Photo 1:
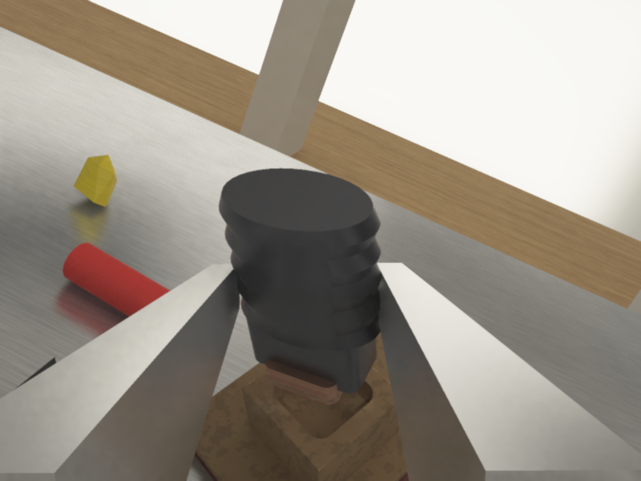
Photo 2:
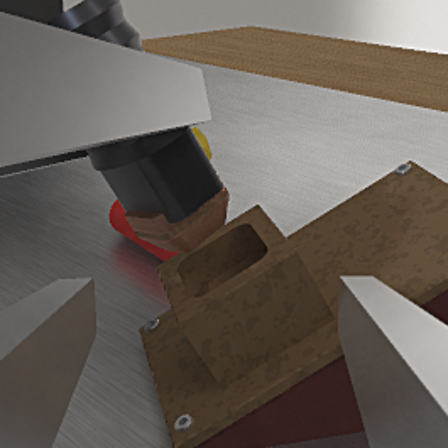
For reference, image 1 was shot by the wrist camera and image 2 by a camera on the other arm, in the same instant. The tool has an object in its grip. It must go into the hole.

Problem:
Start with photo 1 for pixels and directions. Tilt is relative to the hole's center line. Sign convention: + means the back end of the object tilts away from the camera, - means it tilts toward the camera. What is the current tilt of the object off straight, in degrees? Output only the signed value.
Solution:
+6

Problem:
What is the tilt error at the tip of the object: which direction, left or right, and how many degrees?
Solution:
Right, 4°

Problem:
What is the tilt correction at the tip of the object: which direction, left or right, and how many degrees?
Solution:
Left, 4°

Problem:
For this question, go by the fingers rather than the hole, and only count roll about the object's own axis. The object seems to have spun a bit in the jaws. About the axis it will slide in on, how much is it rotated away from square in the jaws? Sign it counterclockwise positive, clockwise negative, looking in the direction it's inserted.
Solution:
-26°

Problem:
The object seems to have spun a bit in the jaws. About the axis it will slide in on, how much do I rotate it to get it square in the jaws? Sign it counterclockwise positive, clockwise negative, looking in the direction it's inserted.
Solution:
26°

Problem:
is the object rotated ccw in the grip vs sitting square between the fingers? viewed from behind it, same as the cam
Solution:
no

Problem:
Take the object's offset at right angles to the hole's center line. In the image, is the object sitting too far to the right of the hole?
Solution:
No

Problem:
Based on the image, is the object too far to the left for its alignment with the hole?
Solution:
Yes

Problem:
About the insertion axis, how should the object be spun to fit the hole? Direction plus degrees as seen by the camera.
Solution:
CW 22°

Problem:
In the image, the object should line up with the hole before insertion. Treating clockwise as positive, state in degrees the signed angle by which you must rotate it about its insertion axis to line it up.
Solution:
+22°

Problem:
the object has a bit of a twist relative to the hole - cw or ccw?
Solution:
ccw

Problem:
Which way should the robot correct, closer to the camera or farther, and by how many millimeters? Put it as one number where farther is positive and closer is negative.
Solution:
+2.5 mm

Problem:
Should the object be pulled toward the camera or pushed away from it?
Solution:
pushed

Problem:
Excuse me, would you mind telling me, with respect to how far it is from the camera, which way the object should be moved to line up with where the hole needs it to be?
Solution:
Farther from the camera
